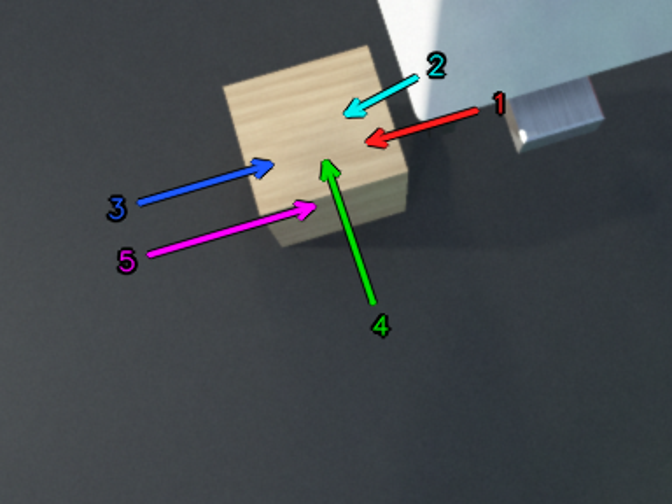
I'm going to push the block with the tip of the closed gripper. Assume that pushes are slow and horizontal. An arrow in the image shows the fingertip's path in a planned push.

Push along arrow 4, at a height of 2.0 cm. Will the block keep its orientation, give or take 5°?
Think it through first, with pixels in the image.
The push goes from (373, 302) to (326, 163).
In the image, it goes mostly up.
The center of mass is at (321, 153).
The push's line passes through the center of mass.
Pushing up, through the center of mass, slides it with almost no turn.
Answer: Yes
